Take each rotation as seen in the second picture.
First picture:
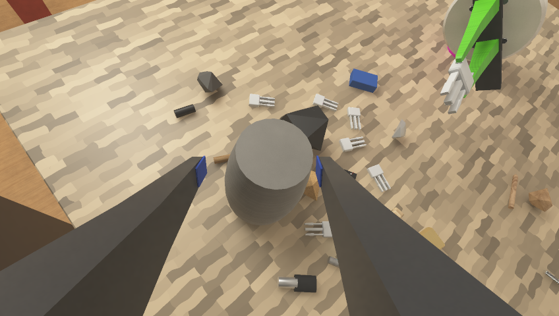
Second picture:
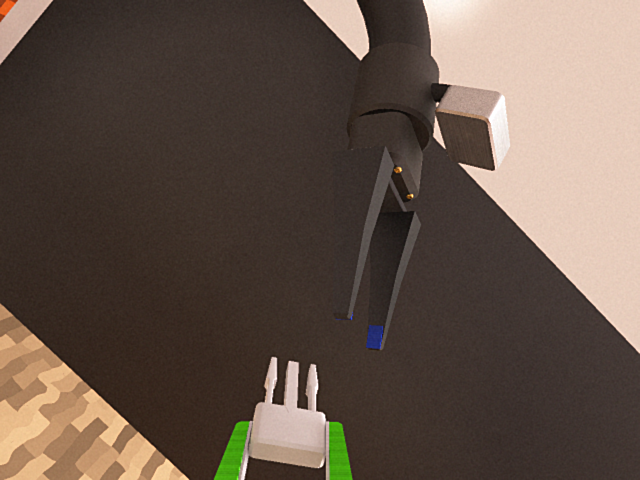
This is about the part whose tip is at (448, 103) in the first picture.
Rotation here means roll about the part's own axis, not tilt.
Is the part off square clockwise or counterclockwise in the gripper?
clockwise

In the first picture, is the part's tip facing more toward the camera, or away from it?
toward

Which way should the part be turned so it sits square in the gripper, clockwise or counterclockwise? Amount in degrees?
13 degrees counterclockwise
